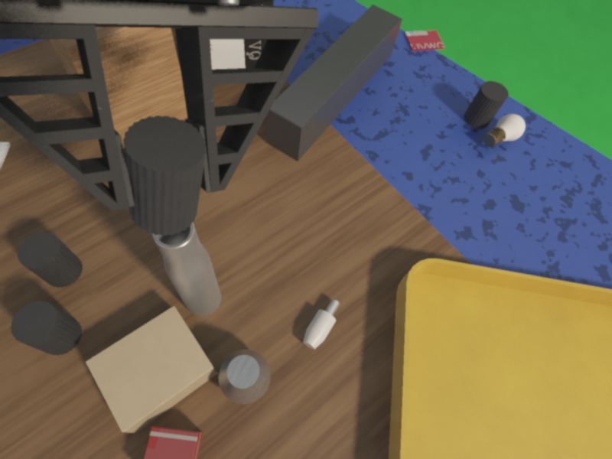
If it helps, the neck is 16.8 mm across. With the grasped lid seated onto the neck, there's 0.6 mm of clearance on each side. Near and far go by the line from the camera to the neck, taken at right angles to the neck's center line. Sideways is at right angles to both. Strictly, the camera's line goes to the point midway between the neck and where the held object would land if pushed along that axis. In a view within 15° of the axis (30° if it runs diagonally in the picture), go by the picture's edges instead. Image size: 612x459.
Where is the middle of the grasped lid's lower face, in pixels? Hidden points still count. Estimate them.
x=164, y=208
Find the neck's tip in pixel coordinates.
x=173, y=229
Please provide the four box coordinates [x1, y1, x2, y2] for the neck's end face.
[152, 212, 194, 248]
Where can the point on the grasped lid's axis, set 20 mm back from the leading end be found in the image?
x=165, y=168
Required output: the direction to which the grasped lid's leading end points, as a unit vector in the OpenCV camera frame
[-0.29, 0.55, 0.78]
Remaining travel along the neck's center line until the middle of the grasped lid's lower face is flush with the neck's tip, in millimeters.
30.7 mm
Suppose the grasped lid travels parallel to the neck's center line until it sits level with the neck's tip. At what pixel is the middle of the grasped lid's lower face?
x=180, y=247
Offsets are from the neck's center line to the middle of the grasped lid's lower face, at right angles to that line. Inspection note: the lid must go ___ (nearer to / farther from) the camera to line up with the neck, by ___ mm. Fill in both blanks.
Farther from, 8.8 mm
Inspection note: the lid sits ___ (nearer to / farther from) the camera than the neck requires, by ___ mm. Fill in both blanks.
Nearer to, 8.8 mm
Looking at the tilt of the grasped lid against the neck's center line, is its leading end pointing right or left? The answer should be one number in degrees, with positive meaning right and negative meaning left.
-14
